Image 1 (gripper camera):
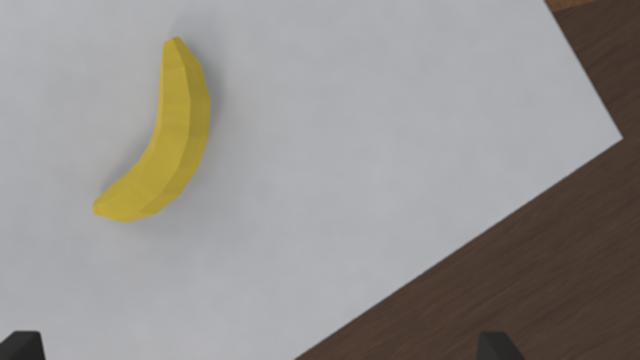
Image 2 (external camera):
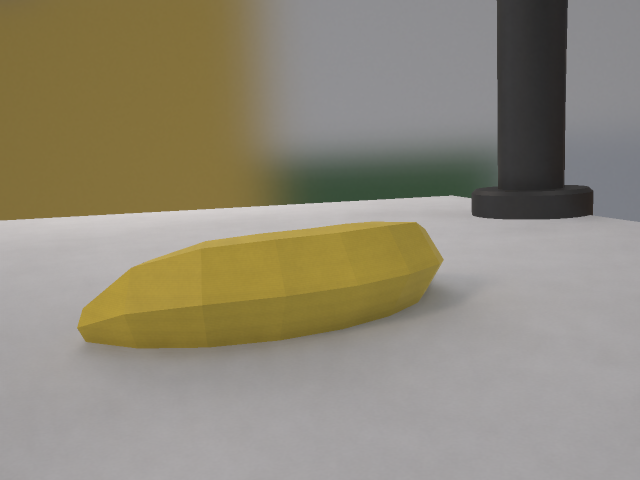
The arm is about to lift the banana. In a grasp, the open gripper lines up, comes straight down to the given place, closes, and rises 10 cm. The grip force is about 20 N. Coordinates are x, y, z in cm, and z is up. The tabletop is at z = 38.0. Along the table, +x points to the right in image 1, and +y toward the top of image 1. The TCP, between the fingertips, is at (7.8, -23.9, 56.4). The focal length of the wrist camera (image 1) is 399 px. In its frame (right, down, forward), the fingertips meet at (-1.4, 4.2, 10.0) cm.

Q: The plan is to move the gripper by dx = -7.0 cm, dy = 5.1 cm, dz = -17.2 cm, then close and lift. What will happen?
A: It's held firmly, and lifts cleanly.

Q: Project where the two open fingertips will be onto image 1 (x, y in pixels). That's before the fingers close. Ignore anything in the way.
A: (97, 97) and (268, 99)

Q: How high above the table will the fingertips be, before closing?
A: 1.1 cm

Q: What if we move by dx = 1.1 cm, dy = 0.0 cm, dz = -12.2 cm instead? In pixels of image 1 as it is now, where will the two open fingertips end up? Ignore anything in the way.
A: (212, 198) and (410, 199)

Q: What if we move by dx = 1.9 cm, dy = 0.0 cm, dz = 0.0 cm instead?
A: (123, 345) and (553, 346)

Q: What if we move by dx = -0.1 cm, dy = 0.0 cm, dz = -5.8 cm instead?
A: (140, 247) and (416, 249)

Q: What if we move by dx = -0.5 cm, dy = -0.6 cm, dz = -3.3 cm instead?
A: (97, 295) and (419, 296)
